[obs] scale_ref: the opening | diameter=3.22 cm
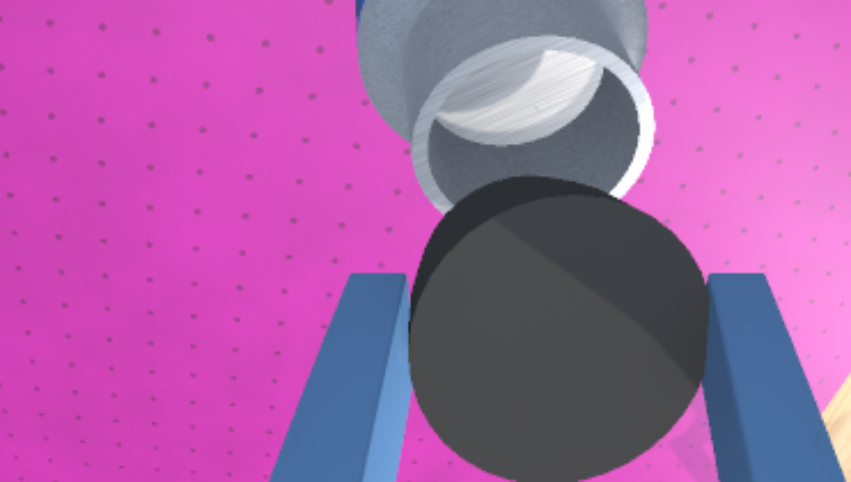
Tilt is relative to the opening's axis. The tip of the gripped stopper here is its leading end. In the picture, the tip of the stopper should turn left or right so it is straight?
right
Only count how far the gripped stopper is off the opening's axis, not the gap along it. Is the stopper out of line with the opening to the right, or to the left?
left
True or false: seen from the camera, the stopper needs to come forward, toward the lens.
True
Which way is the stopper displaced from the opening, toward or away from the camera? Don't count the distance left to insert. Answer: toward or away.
away
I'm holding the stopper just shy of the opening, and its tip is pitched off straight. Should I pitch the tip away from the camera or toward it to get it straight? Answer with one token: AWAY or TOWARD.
TOWARD
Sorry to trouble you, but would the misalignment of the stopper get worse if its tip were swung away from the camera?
Yes
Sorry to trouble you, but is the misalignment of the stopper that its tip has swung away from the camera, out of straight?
Yes
